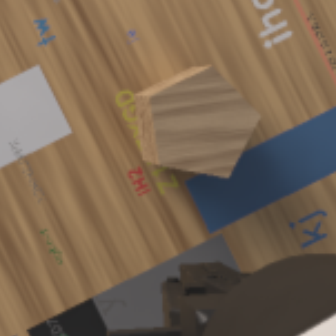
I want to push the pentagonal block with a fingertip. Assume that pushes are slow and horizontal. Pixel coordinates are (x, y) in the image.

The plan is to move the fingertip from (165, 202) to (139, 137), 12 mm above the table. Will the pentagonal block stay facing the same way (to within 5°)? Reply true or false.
false
